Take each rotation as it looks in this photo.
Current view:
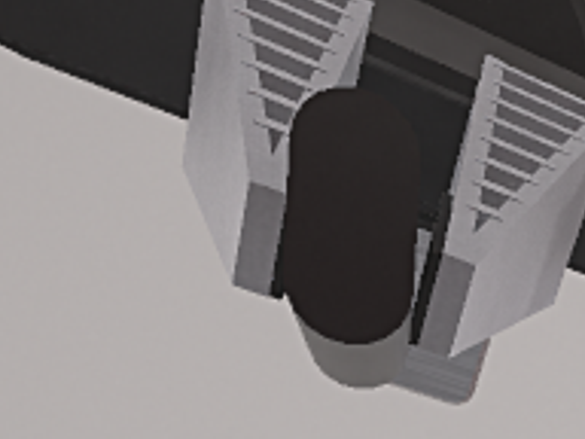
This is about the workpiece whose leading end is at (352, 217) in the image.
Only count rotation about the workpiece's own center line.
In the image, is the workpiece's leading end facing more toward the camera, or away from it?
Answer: toward
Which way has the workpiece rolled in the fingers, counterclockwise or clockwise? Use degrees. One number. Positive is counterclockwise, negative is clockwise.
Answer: 11
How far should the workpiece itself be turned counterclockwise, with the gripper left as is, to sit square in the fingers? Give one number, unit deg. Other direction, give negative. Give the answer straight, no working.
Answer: -11
